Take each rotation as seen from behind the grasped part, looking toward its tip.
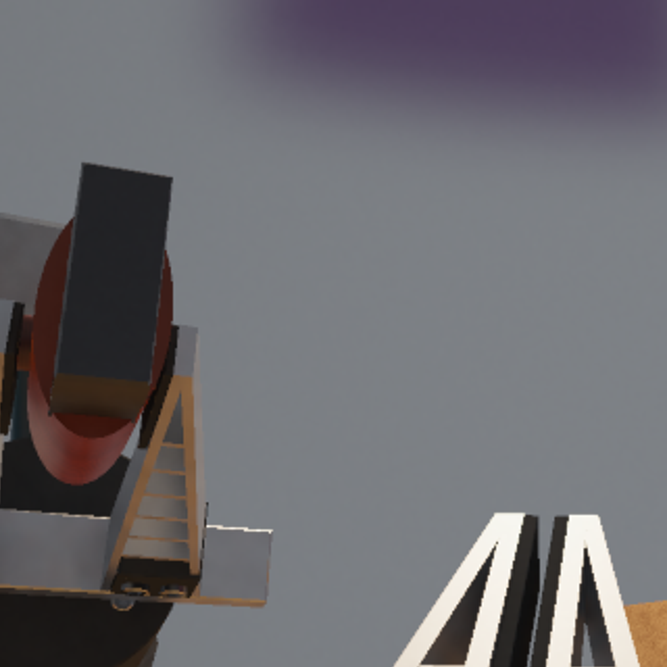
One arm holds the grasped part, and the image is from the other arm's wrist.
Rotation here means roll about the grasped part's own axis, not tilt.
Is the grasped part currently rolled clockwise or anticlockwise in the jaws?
clockwise

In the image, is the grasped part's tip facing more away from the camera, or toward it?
toward
